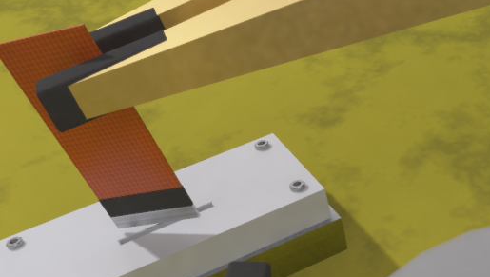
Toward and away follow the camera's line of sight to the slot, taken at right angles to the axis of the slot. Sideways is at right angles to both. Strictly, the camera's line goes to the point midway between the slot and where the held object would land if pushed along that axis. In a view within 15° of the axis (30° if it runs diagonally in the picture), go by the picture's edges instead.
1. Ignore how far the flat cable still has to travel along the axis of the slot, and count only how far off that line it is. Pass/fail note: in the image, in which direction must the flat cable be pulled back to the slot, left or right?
Right
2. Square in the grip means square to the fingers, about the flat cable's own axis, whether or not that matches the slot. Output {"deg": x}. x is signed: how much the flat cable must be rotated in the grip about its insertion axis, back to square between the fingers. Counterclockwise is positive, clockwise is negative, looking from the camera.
{"deg": 32}
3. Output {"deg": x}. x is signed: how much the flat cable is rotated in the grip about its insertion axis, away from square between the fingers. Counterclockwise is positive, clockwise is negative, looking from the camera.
{"deg": -32}
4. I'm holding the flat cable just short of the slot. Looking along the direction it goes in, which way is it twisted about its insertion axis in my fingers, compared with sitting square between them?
Clockwise
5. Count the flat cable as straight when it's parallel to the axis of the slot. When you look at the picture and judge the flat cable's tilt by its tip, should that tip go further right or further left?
The tip should go further left.
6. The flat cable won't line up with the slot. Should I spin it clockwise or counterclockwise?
Spin it 39° counterclockwise.
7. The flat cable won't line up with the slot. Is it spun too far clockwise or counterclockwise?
It's spun 39° too far clockwise.
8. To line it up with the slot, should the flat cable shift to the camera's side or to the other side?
the other side
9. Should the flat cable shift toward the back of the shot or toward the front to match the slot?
Toward the back
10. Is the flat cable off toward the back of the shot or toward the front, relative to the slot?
Toward the front
